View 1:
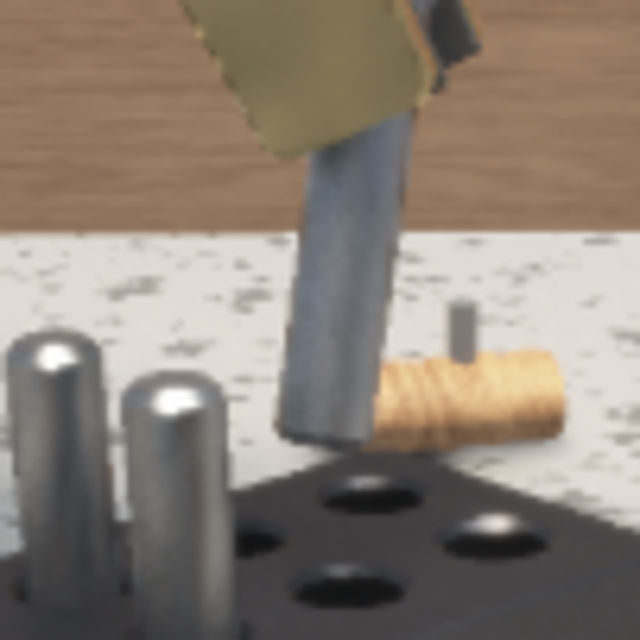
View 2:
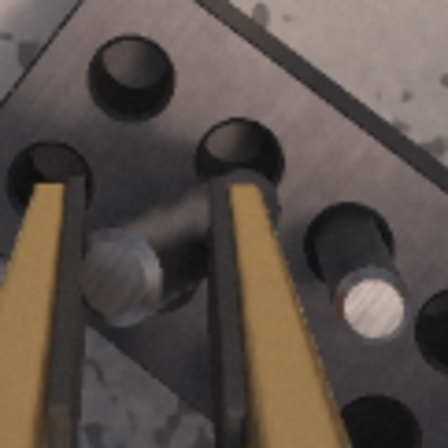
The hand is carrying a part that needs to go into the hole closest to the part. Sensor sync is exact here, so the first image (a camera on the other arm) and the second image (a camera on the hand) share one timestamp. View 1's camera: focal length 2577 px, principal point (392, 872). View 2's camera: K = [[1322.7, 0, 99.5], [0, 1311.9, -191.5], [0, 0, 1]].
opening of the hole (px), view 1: (349, 586)
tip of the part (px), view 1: (320, 447)
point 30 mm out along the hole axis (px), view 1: (336, 244)
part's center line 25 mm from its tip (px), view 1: (361, 148)
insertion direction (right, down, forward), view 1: [0.03, 0.89, 0.46]
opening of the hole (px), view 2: (239, 162)
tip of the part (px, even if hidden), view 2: (247, 204)
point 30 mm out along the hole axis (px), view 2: (250, 232)
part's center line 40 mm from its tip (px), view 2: (121, 274)
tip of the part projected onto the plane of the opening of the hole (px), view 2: (243, 177)
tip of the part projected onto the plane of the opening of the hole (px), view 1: (326, 586)

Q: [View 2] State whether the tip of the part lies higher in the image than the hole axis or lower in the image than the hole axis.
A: lower

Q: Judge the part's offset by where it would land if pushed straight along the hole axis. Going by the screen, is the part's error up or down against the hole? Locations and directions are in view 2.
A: The error is down on the screen.

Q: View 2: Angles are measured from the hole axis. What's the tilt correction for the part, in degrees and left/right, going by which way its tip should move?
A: 19° left

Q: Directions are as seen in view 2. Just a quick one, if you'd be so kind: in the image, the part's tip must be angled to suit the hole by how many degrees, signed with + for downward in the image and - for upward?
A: -6°

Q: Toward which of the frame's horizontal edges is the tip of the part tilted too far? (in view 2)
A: Toward the bottom edge

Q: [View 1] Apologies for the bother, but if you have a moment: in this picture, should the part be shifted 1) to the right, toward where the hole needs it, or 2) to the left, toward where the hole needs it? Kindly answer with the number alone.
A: 1

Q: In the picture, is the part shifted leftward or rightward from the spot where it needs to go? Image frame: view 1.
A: It's shifted leftward.
